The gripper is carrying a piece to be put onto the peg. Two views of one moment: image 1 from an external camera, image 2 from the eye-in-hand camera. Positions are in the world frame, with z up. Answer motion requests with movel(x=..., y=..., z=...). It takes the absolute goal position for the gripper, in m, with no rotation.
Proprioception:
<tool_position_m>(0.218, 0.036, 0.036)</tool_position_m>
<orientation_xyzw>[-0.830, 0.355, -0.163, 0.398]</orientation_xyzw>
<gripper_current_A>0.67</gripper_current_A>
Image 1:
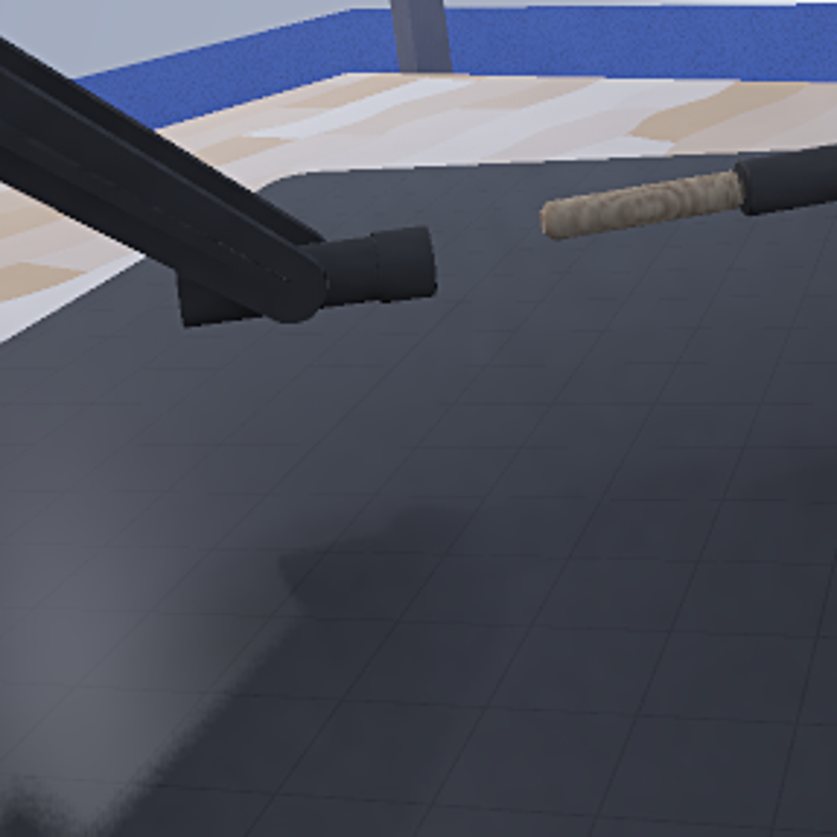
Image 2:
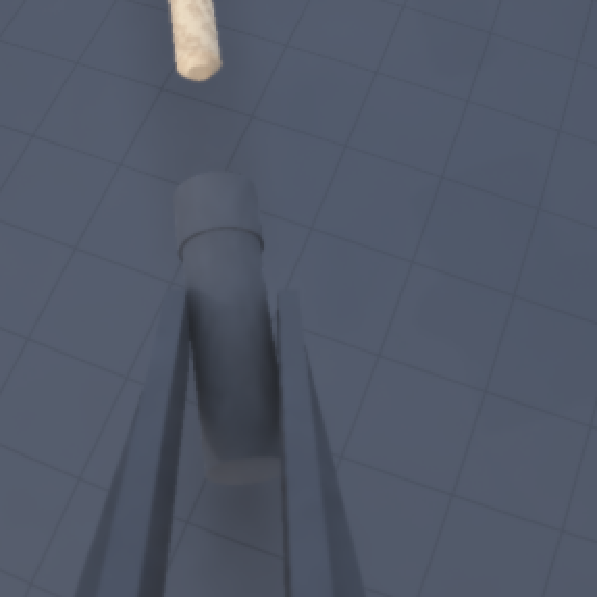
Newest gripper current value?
0.67 A

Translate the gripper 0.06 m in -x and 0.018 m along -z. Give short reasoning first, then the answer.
Now at (0.218, 0.036, 0.036)
Move by (-0.060, 0.000, -0.018)
x: 0.218 - 0.060 = 0.158
y: 0.036 + 0.000 = 0.036
z: 0.036 - 0.018 = 0.018
So: movel(x=0.158, y=0.036, z=0.018)
